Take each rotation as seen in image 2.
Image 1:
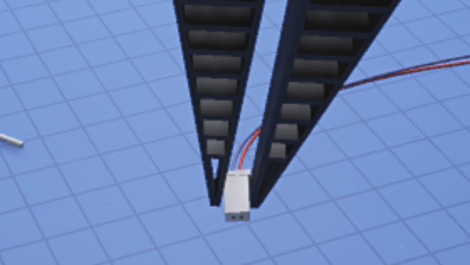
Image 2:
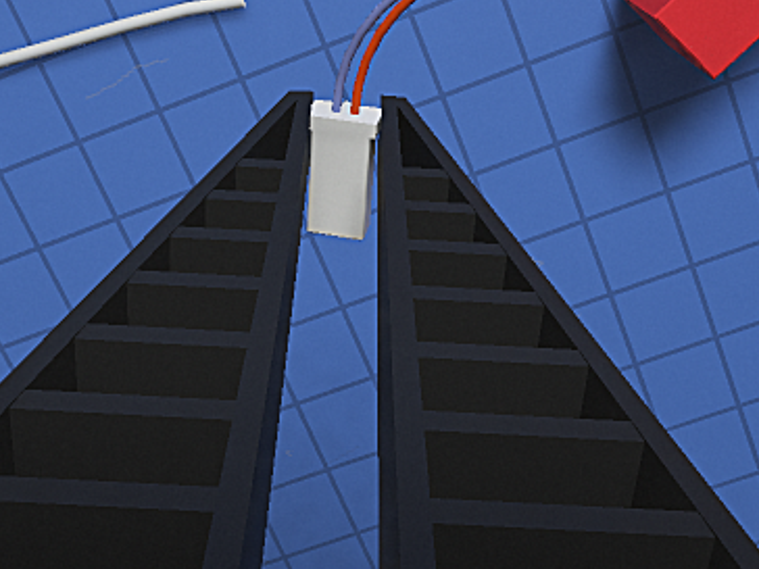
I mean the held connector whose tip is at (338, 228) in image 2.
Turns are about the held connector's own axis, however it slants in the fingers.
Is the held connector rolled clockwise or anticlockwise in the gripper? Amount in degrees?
11.7° clockwise

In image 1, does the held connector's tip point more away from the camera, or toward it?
toward

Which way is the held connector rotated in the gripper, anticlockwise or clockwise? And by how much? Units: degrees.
11.7° clockwise
